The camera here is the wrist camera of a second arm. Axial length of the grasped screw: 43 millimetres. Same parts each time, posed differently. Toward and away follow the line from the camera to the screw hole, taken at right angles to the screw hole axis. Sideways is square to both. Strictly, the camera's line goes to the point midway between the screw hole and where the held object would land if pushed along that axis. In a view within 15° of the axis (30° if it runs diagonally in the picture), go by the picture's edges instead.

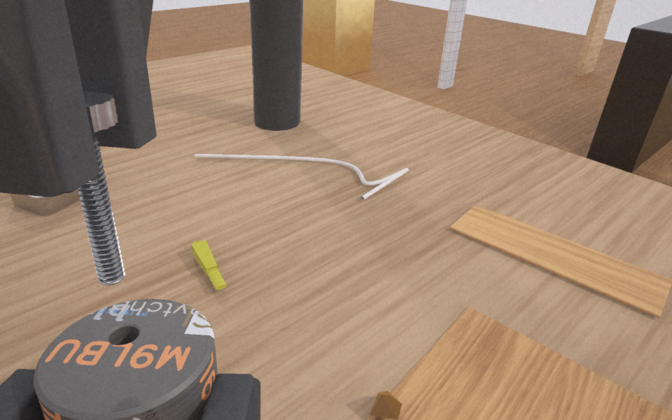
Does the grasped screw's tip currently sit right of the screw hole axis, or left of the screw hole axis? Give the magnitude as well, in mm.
0.0 mm
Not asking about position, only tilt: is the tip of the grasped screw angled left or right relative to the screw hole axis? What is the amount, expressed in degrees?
0°
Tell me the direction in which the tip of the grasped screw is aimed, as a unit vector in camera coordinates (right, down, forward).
[-0.04, 0.89, 0.45]

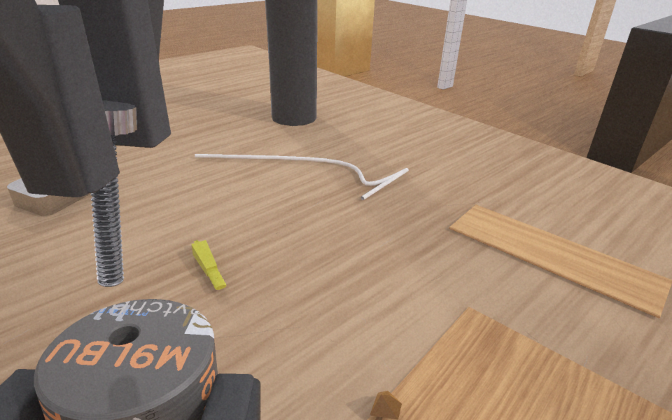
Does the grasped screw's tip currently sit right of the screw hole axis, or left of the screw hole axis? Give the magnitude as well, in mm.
Left, 0.4 mm
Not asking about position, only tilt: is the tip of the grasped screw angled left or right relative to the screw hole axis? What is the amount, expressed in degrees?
Left, 7°
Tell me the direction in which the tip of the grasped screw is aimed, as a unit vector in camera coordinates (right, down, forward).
[-0.11, 0.93, 0.34]

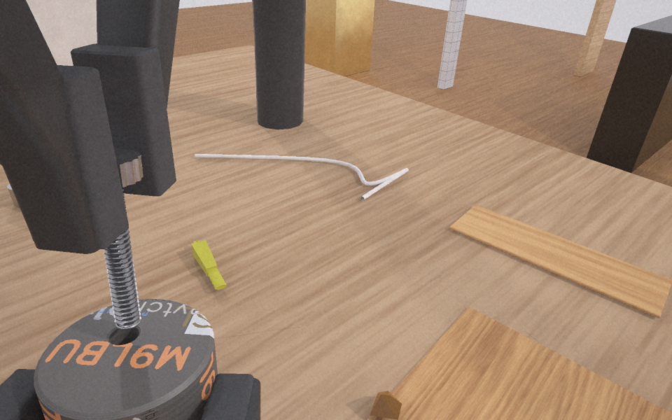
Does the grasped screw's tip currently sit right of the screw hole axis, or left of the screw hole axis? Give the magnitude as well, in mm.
Right, 1.5 mm
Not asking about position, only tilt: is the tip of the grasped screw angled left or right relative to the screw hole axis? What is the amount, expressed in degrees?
Left, 3°
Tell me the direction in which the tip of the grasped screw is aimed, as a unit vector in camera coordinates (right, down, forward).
[-0.05, 0.92, 0.38]

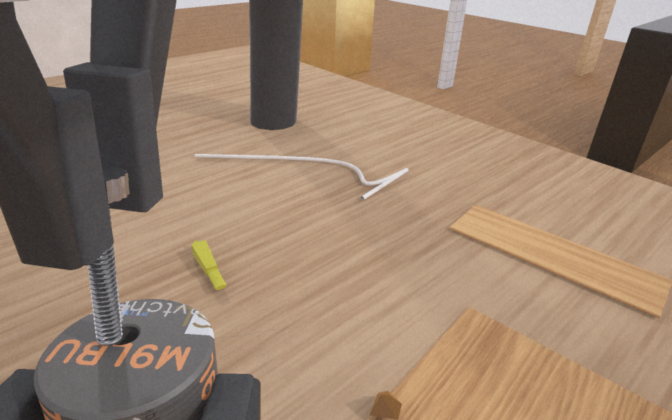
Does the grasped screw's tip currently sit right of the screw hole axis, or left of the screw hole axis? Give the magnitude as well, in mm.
Left, 3.3 mm
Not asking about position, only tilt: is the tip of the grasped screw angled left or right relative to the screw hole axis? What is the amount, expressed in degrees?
Left, 5°
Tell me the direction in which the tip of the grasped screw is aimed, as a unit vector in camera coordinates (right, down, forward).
[-0.07, 0.94, 0.34]

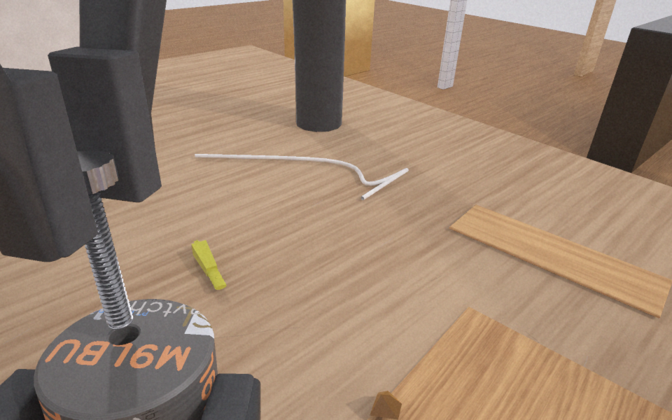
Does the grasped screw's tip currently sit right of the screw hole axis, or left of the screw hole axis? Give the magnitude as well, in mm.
Left, 0.1 mm
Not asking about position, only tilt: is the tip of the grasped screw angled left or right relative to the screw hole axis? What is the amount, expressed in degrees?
Right, 2°
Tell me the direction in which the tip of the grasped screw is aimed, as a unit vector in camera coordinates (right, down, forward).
[0.01, 0.89, 0.45]

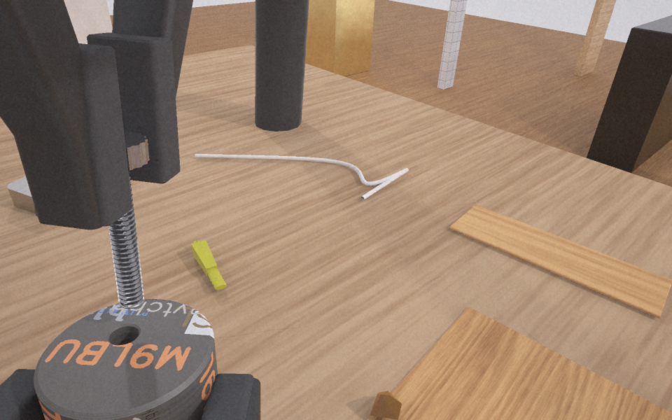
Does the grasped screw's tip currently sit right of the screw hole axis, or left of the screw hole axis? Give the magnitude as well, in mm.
Right, 3.2 mm
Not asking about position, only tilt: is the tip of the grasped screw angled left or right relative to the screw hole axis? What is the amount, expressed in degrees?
Left, 3°
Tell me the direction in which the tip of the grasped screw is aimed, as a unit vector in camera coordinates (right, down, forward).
[-0.08, 0.91, 0.41]

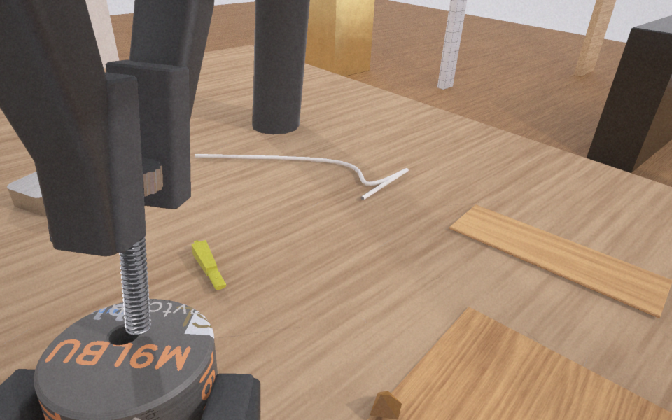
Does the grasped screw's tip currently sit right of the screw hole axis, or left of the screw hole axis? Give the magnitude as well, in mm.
Right, 3.5 mm
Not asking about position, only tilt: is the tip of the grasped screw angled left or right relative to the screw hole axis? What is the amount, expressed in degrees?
Left, 5°
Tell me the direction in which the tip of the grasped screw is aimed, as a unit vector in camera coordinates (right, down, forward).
[-0.10, 0.93, 0.37]

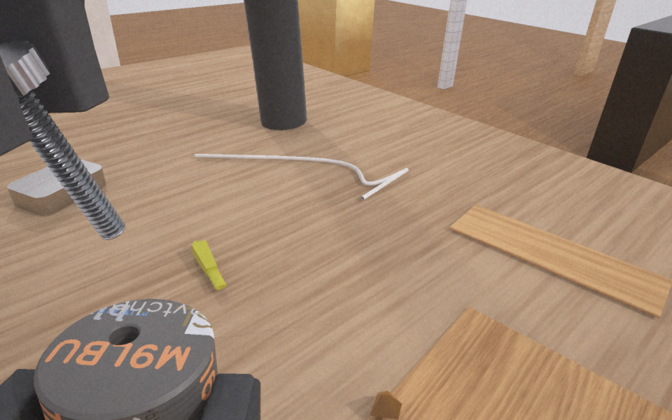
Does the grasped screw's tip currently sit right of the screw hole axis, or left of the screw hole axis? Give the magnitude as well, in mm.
Right, 2.4 mm
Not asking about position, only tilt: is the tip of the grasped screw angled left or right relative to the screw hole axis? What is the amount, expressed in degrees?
Right, 18°
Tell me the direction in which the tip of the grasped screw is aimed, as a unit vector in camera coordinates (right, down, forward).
[0.17, 0.71, 0.68]
